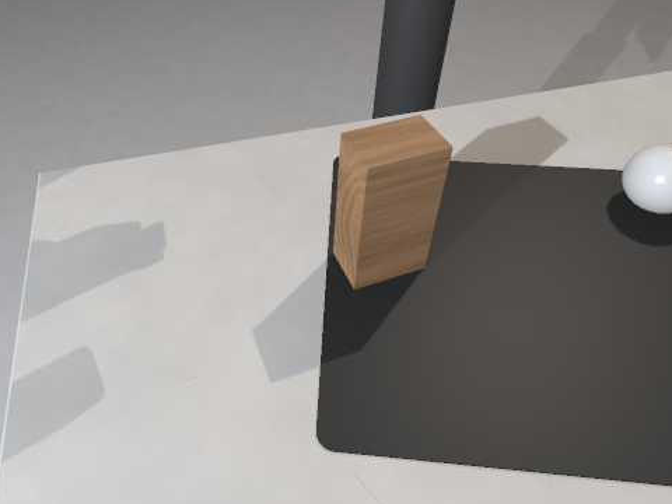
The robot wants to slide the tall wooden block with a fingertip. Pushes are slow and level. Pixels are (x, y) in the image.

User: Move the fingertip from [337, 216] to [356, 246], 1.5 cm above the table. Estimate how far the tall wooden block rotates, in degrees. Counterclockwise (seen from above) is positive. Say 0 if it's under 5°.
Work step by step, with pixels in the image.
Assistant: In the image, it goes mostly down.
The center of mass is at [386, 205]. Projected to the push's height, it's at [380, 244].
The push's line passes left of the center of mass.
Pushing down, left of the center of mass, turns it counterclockwise.
Answer: 24
